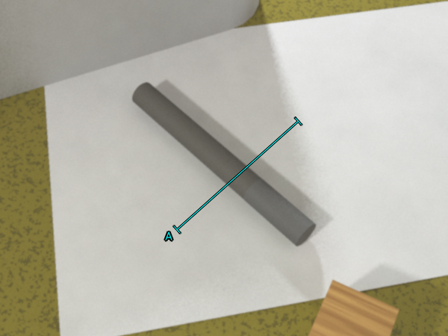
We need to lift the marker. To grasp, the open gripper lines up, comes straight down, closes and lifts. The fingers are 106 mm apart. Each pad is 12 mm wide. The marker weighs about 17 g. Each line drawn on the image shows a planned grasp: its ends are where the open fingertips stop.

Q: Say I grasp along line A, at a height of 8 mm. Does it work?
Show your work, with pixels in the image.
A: Open fingertips: (177, 229) and (298, 121)
Way in: clear.
The fingers overlap it by 8 mm from their tips.
Width at the pads: 15 mm
Once gripped, the pads press on it head-on.
Weight: about 17 g
Center of mass: (218, 158), 16 mm horizontally from the middle of where it's gripped
The pads can hold that.
Answer: Yes.
